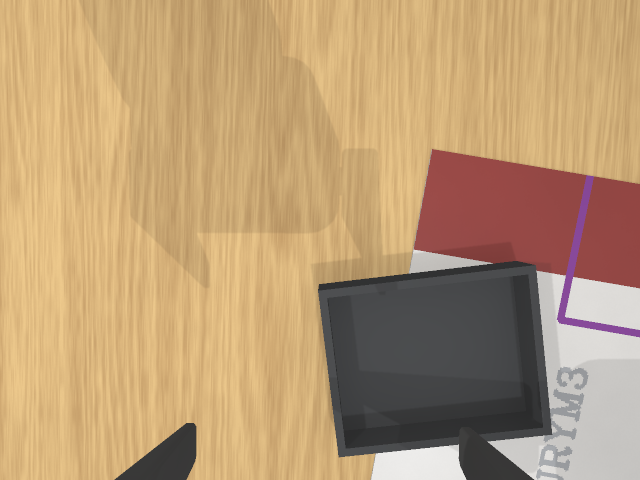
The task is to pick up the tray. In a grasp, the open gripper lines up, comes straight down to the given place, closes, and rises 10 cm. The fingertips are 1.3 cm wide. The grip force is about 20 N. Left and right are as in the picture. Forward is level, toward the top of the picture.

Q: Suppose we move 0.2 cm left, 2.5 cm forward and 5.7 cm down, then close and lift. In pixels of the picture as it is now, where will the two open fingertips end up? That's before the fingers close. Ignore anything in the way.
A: (232, 321) and (415, 323)

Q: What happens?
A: The fingers miss it, and close on air.

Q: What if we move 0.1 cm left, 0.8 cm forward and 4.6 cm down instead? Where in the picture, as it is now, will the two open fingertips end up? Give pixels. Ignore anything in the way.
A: (228, 365) and (421, 367)

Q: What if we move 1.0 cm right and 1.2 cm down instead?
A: (235, 422) and (476, 425)

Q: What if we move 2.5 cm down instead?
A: (218, 404) and (437, 407)
